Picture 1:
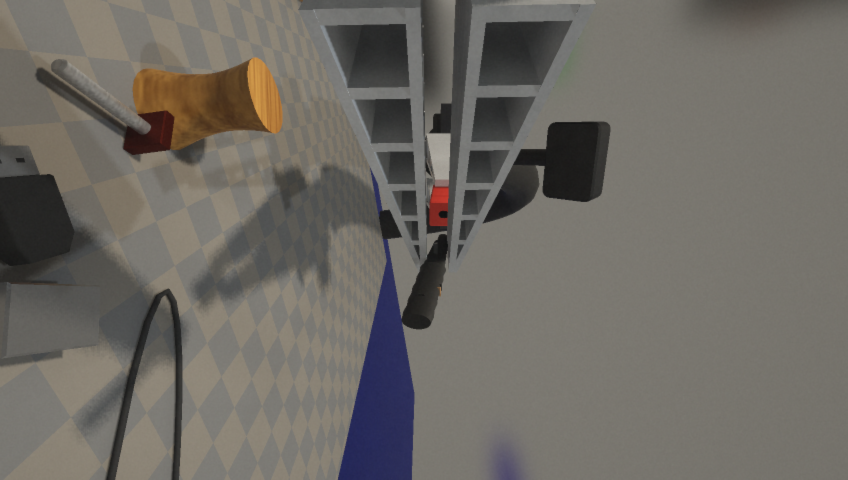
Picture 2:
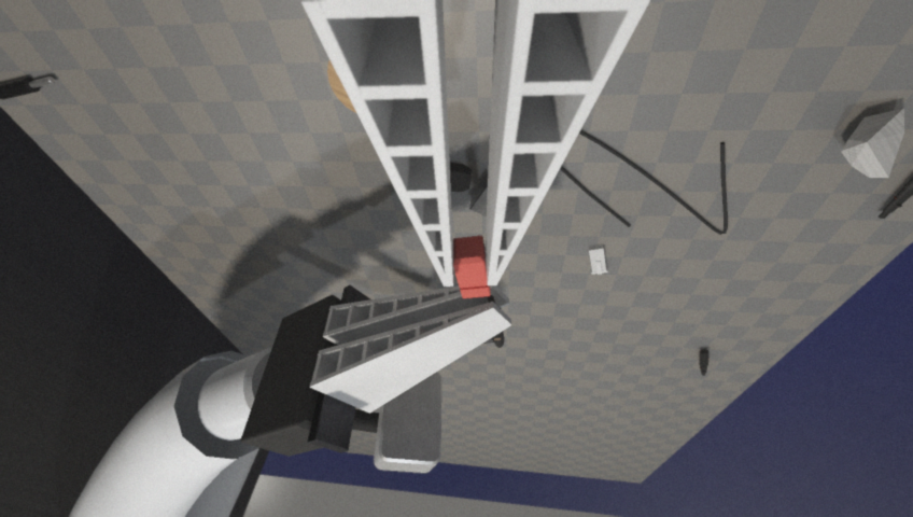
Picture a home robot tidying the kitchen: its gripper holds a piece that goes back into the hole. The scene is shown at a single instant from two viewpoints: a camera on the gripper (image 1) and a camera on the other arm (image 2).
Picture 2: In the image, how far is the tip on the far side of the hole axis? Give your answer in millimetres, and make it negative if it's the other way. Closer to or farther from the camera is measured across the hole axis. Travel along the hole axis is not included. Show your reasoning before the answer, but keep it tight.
Picture 2: tip at (490, 298), hole at (476, 284)
Picture 1: tip at (443, 237), hole at (443, 214)
Let g be the gap along the axis, d the offset away from picture 2's camera, and s the offset to the right in picture 2
s ≈ 4.7 mm
In picture 2 it looks 7.2 mm out along the axis: 0.55 g - 0.84 d + 0.02 s = 7.2
In picture 1 it looks 0.7 mm across the axis (right is positive): -1.0 d - 0.03 s = 0.7
Solving: g = 11.6 mm, d = -0.8 mm
So: -0.8
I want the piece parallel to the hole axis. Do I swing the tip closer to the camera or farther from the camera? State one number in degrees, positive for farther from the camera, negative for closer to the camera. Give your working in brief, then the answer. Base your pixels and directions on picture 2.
Tip at (490, 298)
50 mm back along its center line: (499, 339)
If it were straight, that would be at (499, 348)
The difference has a component of 8.9 px farther from the camera
At about 1.8 px/mm, that's 8.9 / 1.8 = 4.9 mm
Its back end leans asin(4.9 / 50) = 6° that way, so its tip points closer to the camera
So: 6
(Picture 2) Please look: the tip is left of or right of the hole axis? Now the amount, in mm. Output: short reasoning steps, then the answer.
Tip at (490, 298), hole at (476, 284)
Gap along the axis ≈ 11.5 mm
Pushed straight in, it lands at (488, 284)
Its miss has a component of 11.9 px right
Scale that way ≈ 2.55 px/mm
Offset = 11.9 / 2.55 = 4.7 mm
So: Right, 4.7 mm
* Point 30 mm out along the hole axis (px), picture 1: (440, 248)
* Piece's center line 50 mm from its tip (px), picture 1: (417, 317)
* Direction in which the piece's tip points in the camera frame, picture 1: [0.19, -0.45, 0.87]
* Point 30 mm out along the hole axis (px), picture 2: (484, 319)
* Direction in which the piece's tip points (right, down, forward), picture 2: [-0.16, -0.51, -0.85]
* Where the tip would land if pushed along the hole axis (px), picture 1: (444, 224)
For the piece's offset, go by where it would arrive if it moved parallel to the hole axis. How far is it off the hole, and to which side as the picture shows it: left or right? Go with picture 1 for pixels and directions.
0.7 mm to the right
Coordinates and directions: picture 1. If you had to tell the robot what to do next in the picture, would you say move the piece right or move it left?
I'd say move it left.
